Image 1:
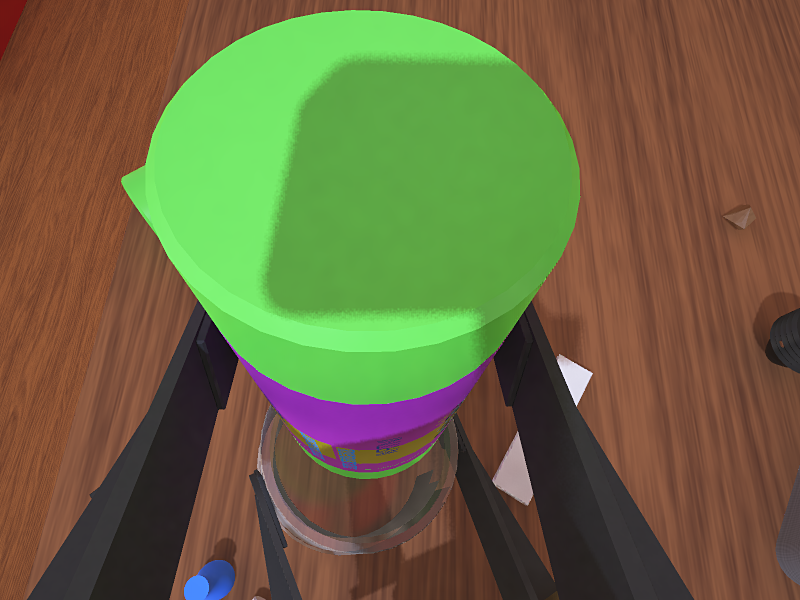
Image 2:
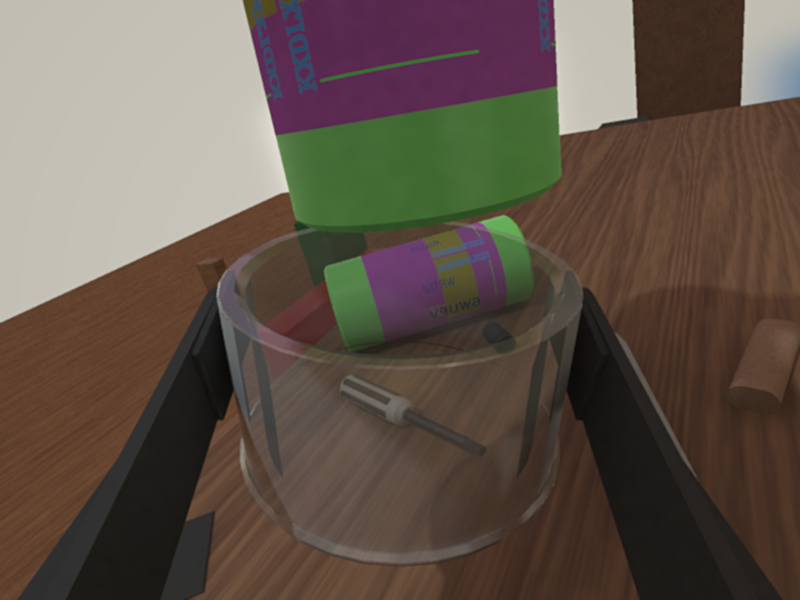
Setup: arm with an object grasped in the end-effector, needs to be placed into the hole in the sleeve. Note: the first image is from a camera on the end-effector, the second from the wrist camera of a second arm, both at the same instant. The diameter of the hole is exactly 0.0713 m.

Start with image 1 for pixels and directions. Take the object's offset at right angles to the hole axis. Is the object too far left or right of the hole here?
left
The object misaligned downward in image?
No
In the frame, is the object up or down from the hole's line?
It's up from the line in the frame.
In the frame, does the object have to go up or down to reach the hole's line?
It has to go down in the frame.
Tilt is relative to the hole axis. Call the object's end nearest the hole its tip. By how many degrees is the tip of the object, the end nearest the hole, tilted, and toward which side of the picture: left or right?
11° to the right
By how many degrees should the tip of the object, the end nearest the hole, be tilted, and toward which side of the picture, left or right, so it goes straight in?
11° to the left
